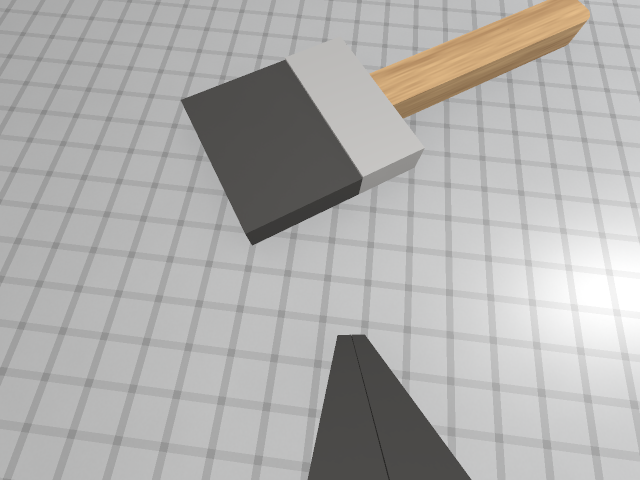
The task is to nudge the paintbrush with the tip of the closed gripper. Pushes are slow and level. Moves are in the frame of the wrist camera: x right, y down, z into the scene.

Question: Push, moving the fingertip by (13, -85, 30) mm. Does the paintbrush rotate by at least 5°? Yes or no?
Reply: No
